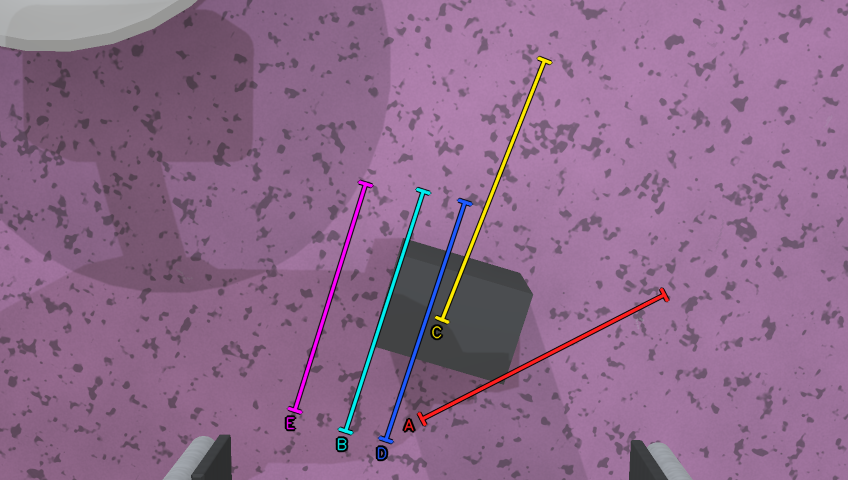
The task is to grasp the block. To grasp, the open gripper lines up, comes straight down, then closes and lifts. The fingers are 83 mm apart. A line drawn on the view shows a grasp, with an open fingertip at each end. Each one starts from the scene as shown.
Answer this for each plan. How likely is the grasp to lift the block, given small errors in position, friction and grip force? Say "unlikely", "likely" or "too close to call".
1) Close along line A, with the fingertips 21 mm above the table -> unlikely
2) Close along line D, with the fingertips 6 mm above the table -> likely
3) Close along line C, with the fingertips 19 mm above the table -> unlikely
